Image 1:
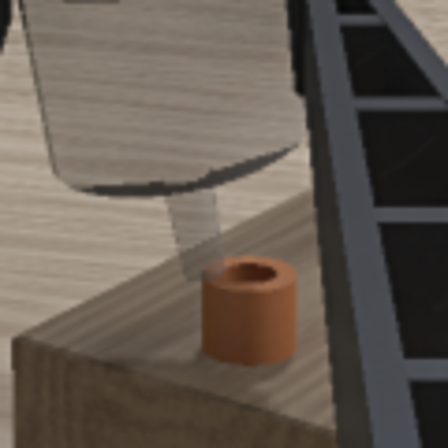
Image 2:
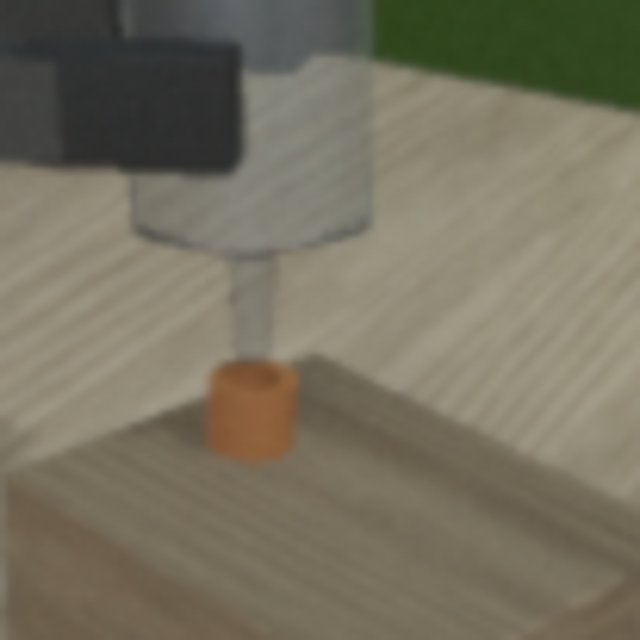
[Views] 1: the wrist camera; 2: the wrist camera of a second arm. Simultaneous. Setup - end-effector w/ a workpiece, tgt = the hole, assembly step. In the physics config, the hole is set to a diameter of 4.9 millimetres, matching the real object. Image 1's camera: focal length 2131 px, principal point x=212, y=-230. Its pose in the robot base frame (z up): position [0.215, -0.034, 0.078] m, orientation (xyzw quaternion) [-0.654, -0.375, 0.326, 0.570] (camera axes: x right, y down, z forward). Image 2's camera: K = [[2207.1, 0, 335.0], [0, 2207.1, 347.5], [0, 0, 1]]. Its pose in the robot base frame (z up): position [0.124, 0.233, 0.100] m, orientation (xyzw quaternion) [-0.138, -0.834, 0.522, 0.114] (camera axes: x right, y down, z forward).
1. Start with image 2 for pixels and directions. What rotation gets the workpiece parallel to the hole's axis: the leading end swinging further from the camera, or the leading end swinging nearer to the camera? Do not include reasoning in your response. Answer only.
Further

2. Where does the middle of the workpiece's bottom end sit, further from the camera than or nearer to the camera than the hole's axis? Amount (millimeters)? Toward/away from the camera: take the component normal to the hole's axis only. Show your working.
Image 2: leading end at x=253, y=354, hole at x=253, y=377
Image 1: leading end at x=204, y=271, hole at x=249, y=273
Let g be the gap along the axis, d the offset away from image 2's camera, and s the offset to the right in image 2
s ≈ 0.0 mm
In image 2 it looks 2.2 mm out along the axis: 0.9 g + 0.44 d = 2.2
In image 1 it looks -3.9 mm across the axis (right is positive): -0.98 d - 0.21 s = -3.9
Solving: g = 0.5 mm, d = 4.0 mm
Final answer: 4.0 mm further

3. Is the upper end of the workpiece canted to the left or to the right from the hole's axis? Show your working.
Leading end at x=253, y=354
30 mm back along its center line: x=247, y=36
If it were straight, that would be at x=264, y=49
The difference has a component of 17.7 px to the left
At about 11.14 px/mm, that's 17.7 / 11.14 = 1.6 mm
Its upper end leans asin(1.6 / 30) = 3° that way, so its leading end points to the right
Final answer: Left
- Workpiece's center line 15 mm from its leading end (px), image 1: x=175, y=113
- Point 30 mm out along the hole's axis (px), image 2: x=264, y=68
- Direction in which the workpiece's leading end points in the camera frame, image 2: [0.01, 0.97, 0.26]
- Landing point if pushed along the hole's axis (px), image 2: x=253, y=358
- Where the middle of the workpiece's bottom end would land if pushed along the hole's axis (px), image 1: x=204, y=276

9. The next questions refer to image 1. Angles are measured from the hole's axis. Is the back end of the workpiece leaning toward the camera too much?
Yes

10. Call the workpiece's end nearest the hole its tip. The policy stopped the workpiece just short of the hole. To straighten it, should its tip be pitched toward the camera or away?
Its tip should be pitched toward the camera.
